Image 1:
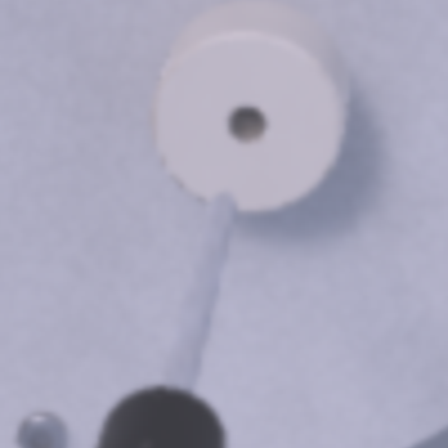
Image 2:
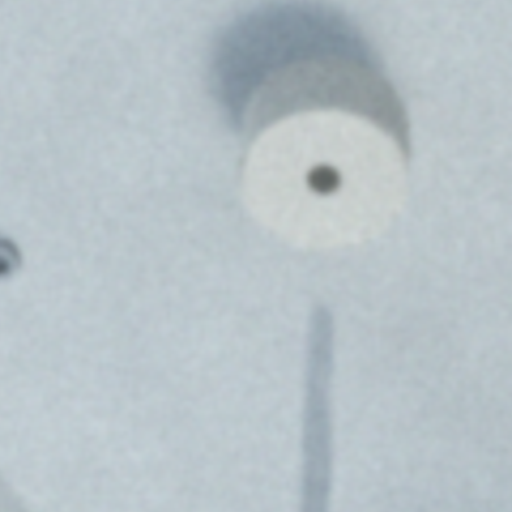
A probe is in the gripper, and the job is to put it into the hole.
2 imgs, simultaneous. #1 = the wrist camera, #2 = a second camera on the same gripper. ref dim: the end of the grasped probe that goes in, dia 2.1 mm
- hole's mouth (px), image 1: [247, 125]
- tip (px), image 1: [226, 191]
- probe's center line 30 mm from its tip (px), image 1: [180, 376]
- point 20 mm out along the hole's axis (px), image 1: [223, 222]
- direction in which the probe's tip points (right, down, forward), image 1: [0.01, -0.34, 0.94]
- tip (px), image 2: [320, 297]
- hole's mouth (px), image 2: [323, 179]
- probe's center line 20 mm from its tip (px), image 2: [316, 441]
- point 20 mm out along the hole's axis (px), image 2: [318, 310]
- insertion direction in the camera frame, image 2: [0.00, -0.50, 0.87]
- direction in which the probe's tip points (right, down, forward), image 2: [-0.01, -0.48, 0.88]
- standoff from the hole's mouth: 16.7 mm
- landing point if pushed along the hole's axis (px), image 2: [324, 190]
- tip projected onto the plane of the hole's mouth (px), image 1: [245, 112]

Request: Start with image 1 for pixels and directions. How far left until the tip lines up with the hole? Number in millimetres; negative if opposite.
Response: -0.3

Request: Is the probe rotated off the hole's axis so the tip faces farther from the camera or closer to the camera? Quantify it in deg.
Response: closer, 1.1°

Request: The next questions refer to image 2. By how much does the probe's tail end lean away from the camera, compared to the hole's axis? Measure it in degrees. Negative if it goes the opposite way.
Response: -1.1
